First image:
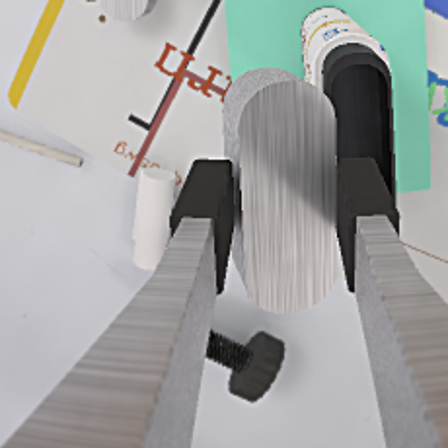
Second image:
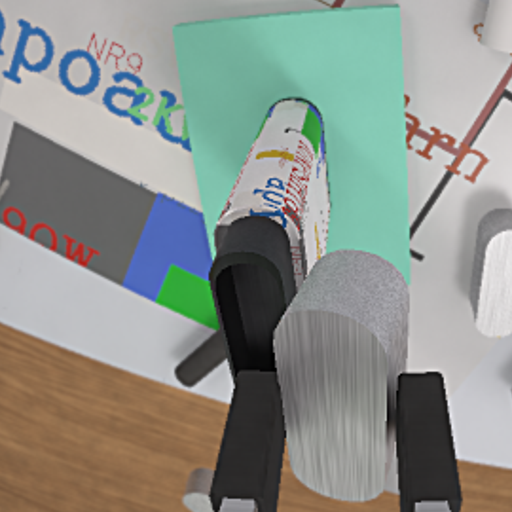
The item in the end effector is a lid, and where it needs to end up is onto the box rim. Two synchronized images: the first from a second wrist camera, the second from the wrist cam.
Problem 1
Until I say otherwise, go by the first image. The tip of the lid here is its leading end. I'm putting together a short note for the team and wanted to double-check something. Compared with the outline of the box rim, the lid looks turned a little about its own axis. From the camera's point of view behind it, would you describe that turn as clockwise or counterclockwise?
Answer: Clockwise
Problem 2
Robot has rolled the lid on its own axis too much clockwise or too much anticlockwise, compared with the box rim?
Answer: clockwise
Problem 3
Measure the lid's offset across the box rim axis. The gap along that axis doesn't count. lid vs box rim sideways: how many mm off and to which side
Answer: 26.4 mm, left
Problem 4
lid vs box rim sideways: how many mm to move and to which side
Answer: 26.4 mm, right
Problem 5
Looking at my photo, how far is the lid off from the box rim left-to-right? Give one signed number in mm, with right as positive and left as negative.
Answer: -26.4 mm
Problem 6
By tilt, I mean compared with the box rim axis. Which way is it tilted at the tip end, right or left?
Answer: left
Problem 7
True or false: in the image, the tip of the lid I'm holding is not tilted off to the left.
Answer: False
